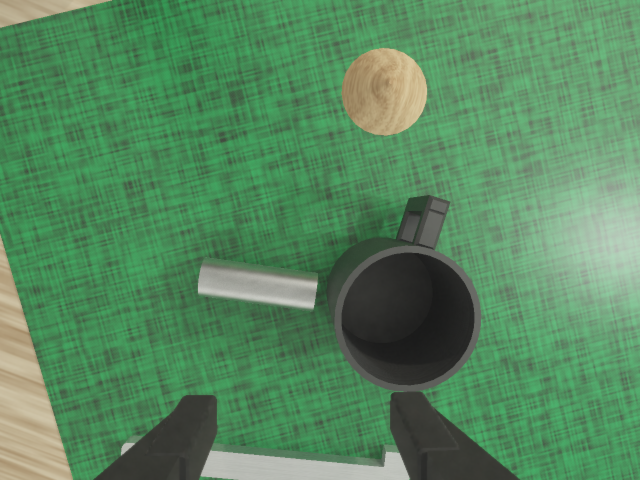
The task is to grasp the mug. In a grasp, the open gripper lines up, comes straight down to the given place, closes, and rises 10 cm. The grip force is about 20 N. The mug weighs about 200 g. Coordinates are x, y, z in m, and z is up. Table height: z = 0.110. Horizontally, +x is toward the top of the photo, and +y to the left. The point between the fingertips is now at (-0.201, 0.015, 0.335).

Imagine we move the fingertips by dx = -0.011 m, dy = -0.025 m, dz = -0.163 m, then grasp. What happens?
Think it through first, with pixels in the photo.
Open fingertips: (313, 313) and (383, 313)
Their height above the table: 0.062 m
Way in: clear.
The fingers overlap it by 0.025 m from their tips.
Width at the pads: 0.003 m
Once gripped, the pads press on it head-on.
Weight: about 200 g
Center of mass: (394, 292), 0.039 m horizontally from the middle of where it's gripped
The pads can hold that.
Answer: It's held firmly, and lifts cleanly.
